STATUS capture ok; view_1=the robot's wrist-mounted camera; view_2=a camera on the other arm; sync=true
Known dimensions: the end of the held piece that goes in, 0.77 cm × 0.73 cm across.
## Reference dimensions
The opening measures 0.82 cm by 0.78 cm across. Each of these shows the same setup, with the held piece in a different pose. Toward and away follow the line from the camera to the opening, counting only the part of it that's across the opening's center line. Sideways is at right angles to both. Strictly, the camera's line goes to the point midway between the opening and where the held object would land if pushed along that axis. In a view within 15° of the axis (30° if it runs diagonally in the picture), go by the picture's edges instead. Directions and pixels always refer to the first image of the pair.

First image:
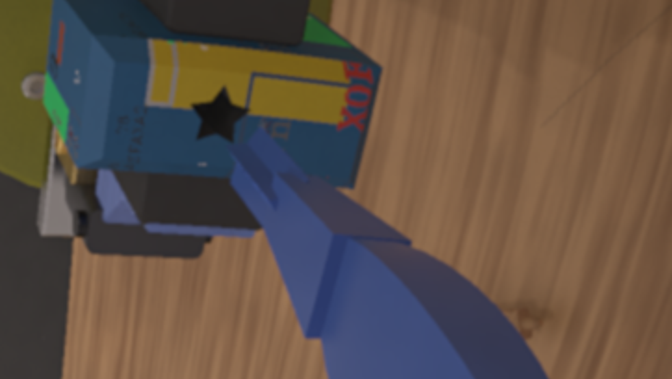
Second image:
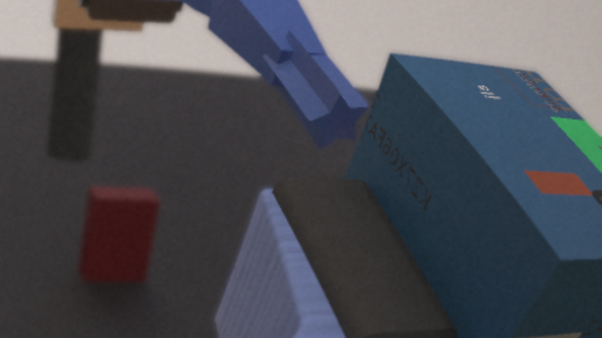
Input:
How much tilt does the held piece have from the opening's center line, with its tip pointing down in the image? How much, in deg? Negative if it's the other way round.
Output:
0
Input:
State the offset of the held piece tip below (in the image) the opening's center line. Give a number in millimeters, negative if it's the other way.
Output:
0.0
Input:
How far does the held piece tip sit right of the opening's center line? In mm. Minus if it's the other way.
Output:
0.0
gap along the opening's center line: 12.9 mm

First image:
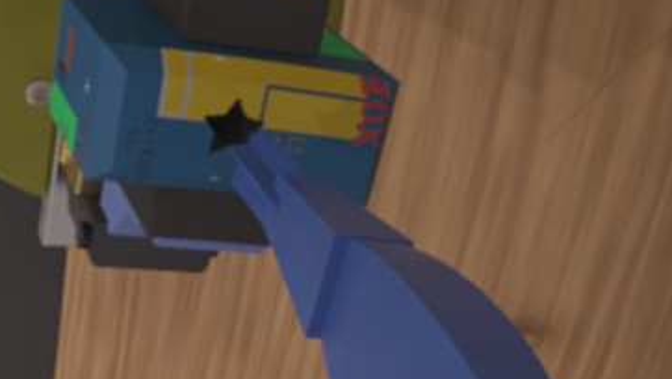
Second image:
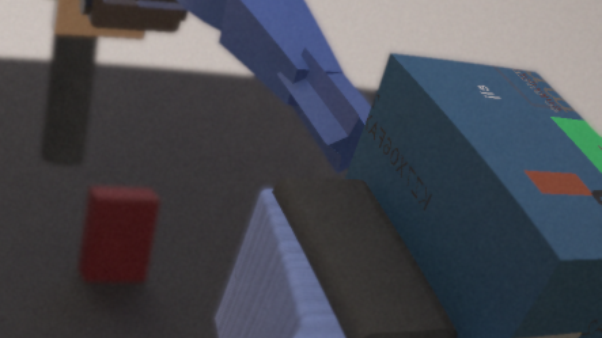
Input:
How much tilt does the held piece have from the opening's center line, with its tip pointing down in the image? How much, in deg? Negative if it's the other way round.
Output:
0
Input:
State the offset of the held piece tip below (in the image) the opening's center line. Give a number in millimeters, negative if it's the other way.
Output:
+0.1
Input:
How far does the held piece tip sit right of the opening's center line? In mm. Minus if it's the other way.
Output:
0.0
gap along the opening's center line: 8.4 mm

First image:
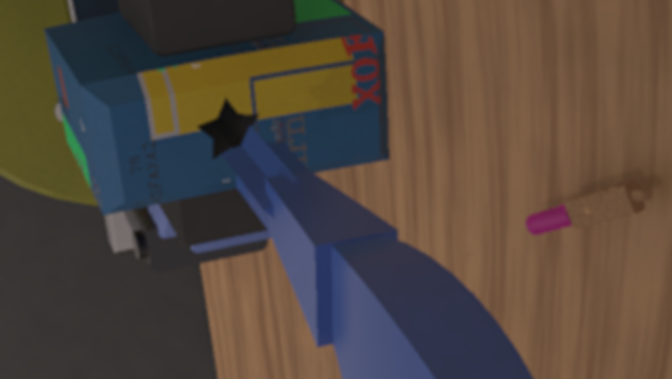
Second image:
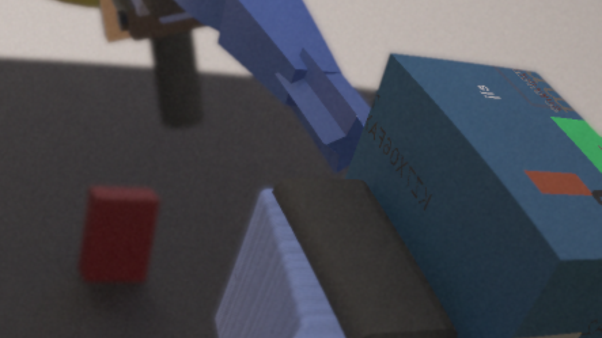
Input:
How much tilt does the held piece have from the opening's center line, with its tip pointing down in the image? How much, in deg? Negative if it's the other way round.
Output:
0
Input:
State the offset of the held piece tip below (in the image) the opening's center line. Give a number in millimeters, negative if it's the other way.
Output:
-0.1
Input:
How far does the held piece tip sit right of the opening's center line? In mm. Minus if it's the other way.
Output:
0.0
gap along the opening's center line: 8.5 mm

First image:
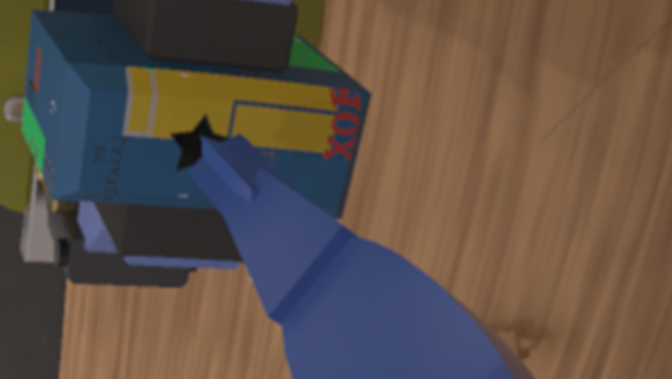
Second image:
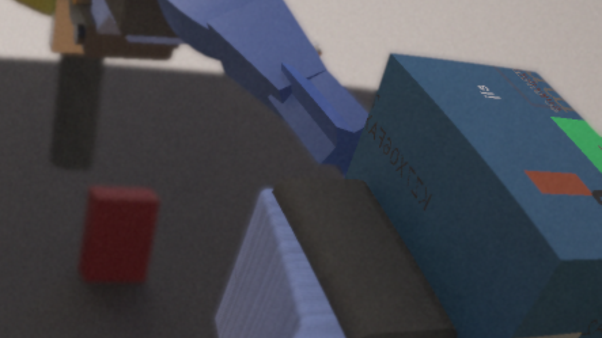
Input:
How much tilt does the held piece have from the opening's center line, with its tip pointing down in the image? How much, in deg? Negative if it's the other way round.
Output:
0
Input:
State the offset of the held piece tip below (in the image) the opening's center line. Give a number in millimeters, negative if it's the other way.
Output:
-1.3
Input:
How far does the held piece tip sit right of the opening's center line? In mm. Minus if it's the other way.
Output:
-0.2
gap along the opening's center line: 7.4 mm

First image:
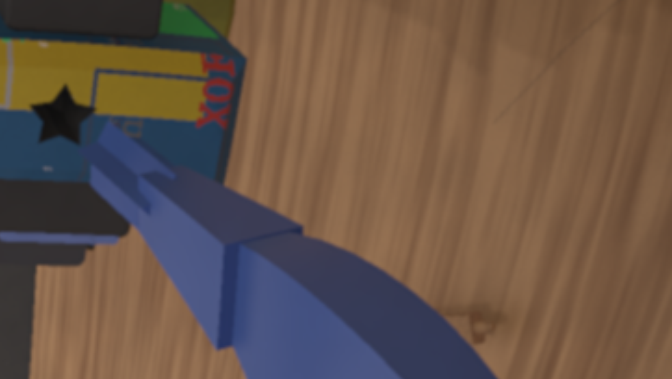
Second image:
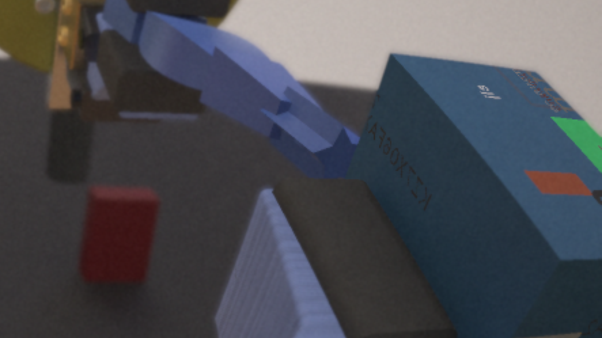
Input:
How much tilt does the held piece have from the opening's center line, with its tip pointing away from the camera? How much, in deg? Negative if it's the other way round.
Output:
-8
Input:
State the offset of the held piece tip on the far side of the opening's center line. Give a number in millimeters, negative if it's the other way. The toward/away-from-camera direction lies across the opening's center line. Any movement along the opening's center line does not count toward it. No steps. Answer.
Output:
+1.8
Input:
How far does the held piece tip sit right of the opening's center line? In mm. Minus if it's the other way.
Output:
+2.6
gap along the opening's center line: 10.4 mm
